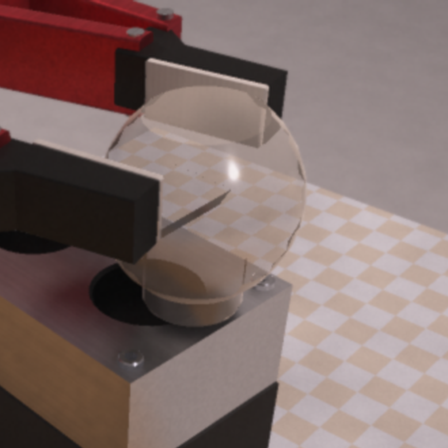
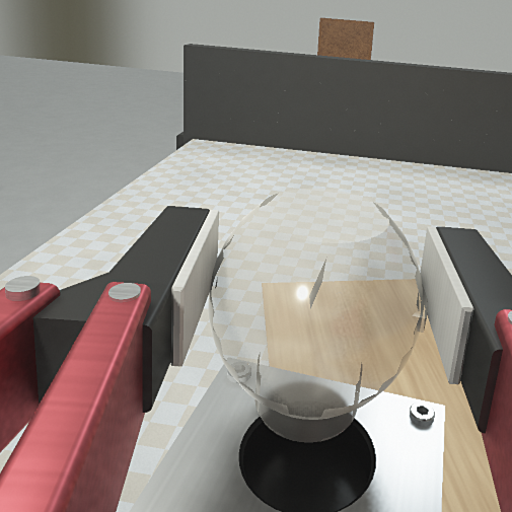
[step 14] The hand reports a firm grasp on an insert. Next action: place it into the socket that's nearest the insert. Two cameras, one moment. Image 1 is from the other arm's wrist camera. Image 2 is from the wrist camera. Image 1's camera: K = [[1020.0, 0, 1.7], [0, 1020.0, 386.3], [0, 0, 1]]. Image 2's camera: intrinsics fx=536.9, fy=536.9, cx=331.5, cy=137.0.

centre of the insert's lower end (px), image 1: [191, 298]
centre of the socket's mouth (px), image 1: [147, 290]
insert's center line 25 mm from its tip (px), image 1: [198, 212]
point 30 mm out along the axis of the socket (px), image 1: [152, 188]
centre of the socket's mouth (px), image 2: [308, 451]
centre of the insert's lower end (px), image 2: [306, 402]
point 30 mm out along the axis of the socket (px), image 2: [317, 335]
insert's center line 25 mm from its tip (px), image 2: [314, 312]
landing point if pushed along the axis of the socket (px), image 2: [305, 409]
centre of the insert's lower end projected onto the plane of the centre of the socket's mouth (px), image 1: [191, 304]
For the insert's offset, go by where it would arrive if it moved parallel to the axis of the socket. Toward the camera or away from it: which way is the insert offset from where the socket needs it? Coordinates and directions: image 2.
Away
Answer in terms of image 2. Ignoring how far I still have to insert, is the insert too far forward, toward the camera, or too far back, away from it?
It's too far back.
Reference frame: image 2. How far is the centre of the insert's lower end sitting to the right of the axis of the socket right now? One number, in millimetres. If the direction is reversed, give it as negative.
-1
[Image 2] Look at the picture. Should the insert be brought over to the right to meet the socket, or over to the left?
right
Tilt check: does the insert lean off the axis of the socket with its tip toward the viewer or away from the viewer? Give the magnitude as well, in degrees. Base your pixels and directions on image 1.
1 degree away
